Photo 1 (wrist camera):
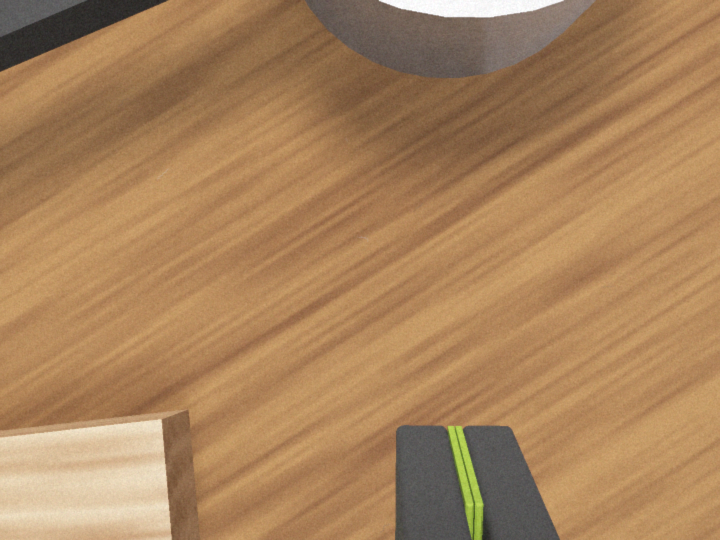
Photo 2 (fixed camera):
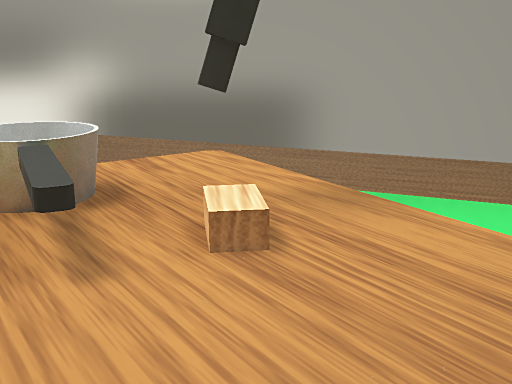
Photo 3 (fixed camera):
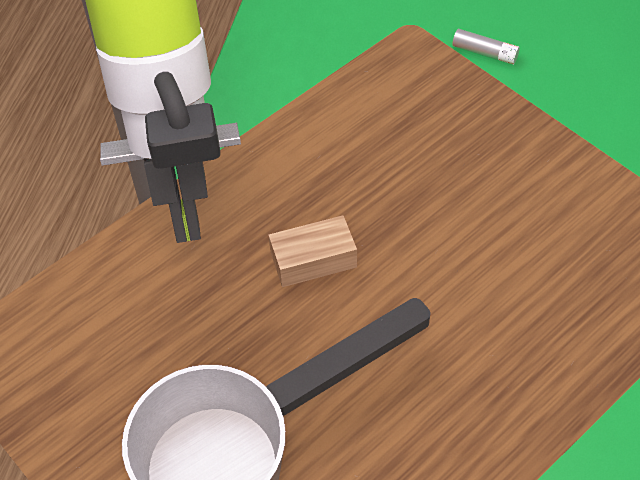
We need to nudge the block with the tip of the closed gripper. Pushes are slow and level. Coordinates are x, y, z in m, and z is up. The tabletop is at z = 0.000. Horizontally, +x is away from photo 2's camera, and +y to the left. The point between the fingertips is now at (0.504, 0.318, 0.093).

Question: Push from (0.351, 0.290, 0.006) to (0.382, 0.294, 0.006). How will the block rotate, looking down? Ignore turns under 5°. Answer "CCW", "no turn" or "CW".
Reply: no turn
